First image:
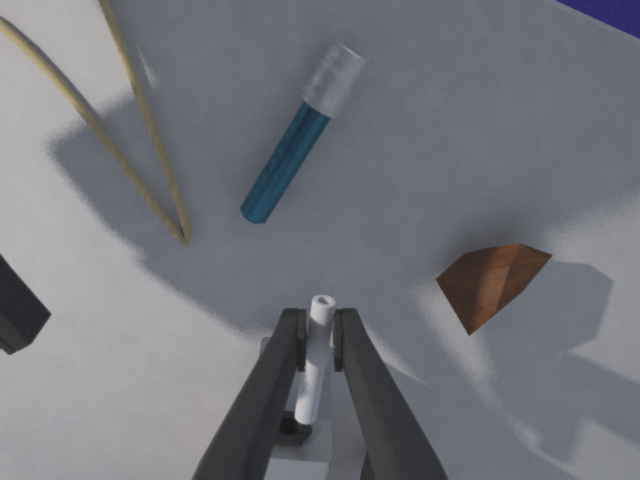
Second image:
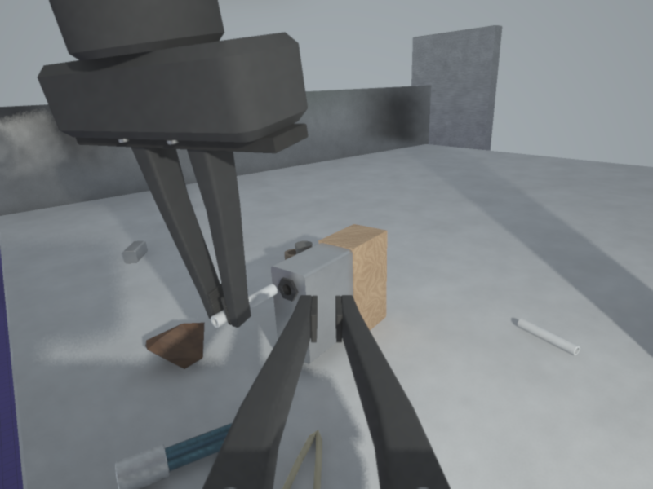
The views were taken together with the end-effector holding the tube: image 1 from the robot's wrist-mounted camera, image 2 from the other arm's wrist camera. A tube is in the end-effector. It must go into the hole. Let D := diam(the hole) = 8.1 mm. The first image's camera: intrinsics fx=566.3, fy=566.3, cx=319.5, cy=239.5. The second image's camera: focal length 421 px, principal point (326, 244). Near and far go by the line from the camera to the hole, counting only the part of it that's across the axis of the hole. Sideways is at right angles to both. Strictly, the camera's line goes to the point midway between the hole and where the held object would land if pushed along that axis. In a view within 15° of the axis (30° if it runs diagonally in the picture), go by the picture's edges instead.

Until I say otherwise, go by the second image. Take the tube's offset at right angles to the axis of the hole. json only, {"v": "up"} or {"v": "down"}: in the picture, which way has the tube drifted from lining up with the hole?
{"v": "up"}
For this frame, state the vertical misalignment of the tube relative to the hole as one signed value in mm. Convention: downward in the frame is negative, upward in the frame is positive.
+4.8 mm
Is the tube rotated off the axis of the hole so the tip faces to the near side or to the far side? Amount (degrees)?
Near side, 2 deg
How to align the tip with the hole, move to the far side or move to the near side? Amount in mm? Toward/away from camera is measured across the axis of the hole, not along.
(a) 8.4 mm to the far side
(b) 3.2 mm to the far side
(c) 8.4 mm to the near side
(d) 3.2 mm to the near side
d
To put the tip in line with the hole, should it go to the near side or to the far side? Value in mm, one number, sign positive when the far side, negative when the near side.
-3.2
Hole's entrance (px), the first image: (288, 425)
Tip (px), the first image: (305, 416)
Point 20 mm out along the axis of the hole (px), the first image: (294, 382)
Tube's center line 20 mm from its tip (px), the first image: (313, 370)
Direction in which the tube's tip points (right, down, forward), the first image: [-0.14, 0.90, 0.40]
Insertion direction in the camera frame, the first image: [-0.12, 0.89, 0.44]
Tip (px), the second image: (273, 289)
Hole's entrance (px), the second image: (286, 290)
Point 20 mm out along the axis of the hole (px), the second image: (265, 302)
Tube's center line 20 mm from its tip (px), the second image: (250, 302)
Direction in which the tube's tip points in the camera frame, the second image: [0.63, -0.33, 0.70]
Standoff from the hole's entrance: 7.1 mm
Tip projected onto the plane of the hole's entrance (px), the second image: (280, 285)
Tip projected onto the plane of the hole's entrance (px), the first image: (303, 431)
